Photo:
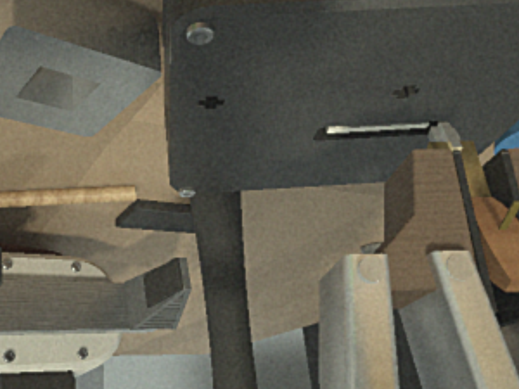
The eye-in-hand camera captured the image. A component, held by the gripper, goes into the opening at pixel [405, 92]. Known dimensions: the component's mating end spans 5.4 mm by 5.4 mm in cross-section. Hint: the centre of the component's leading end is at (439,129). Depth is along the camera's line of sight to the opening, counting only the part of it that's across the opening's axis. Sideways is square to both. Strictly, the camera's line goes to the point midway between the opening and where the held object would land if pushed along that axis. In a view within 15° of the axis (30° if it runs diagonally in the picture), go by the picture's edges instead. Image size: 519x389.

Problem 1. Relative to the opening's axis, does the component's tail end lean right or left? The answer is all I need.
Right
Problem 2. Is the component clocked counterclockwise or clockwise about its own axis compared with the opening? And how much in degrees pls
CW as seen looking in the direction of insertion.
Hard to tell from this view: probably between 5° clockwise and 25° counterclockwise. I'd look again from closer, or from another side.
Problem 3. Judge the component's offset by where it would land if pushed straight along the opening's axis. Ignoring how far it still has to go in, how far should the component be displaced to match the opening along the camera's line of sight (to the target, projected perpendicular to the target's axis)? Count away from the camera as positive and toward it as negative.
+7 mm
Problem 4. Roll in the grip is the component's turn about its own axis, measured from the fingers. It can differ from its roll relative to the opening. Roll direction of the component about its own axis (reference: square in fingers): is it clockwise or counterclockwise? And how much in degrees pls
Can't tell exactly from this view: probably between 22° clockwise and 9° counterclockwise. I'd look again from closer, or from another side.
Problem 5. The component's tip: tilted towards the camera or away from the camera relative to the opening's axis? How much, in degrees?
Away, 20°
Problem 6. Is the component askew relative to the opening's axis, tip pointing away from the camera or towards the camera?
Away
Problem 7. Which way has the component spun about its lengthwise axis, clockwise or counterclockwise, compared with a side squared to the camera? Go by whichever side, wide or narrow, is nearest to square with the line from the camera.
Clockwise
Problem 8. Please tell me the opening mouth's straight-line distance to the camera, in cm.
15.6 cm
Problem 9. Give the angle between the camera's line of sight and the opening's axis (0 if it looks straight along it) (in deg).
63°
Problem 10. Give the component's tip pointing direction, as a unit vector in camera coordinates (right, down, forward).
[-0.03, -0.70, 0.71]
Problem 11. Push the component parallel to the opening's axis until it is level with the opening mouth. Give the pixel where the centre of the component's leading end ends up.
(423,72)
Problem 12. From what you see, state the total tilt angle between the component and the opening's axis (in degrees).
21°
